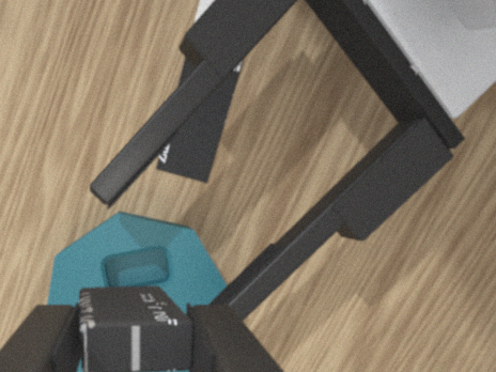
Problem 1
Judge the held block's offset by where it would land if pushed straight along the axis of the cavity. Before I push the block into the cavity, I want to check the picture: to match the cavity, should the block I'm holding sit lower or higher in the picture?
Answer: lower

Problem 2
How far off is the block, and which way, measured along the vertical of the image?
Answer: 2.9 mm toward the top

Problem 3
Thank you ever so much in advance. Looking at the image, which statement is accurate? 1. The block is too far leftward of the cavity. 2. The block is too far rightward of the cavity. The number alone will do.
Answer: 1

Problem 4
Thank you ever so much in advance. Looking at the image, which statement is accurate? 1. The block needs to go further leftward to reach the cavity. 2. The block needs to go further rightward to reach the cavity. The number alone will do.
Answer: 2

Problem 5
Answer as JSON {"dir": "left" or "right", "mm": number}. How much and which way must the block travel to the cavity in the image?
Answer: {"dir": "right", "mm": 6.3}

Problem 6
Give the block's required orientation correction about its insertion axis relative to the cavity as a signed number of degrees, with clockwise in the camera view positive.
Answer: -11°

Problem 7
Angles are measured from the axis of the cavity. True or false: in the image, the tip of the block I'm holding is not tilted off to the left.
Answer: False
